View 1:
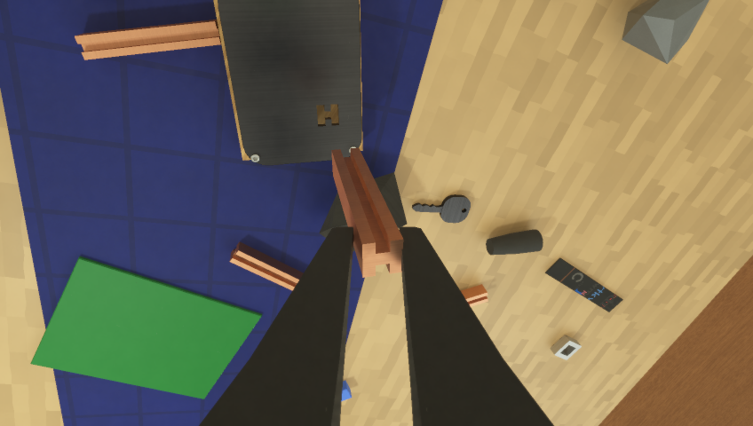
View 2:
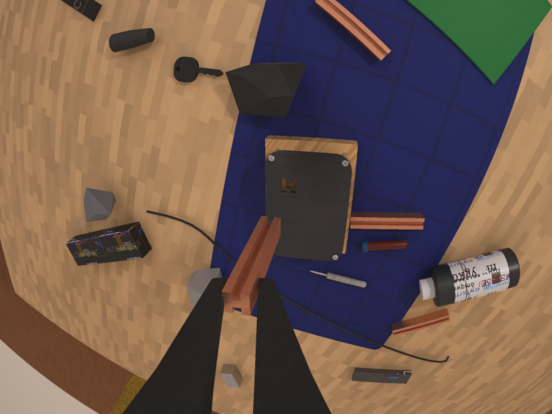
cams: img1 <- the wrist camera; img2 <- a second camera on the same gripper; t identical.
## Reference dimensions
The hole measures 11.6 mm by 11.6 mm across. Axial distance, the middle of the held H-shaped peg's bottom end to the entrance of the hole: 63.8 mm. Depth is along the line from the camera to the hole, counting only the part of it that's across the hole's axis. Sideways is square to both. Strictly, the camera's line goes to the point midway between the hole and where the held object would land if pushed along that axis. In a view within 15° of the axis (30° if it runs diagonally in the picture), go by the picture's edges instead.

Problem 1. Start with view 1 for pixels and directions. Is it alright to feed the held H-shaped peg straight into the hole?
Yes. It's lined up and straight, so slide it straight in.
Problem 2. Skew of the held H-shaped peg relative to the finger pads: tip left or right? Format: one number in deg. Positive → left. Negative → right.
12
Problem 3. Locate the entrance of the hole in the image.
(328, 115)
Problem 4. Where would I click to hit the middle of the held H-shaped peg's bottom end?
(345, 161)
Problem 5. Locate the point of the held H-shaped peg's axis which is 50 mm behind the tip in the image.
(370, 226)
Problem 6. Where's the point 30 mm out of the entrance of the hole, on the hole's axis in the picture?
(335, 134)
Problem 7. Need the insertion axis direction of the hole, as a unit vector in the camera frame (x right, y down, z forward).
[-0.21, -0.50, 0.84]
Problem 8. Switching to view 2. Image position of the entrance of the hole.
(288, 185)
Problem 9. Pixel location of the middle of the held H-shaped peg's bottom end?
(271, 225)
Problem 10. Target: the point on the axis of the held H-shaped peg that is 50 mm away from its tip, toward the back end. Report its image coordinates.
(247, 279)
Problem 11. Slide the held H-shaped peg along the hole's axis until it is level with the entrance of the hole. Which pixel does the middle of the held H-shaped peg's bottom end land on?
(288, 185)
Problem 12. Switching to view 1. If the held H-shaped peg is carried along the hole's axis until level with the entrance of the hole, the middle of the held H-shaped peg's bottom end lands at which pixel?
(328, 115)
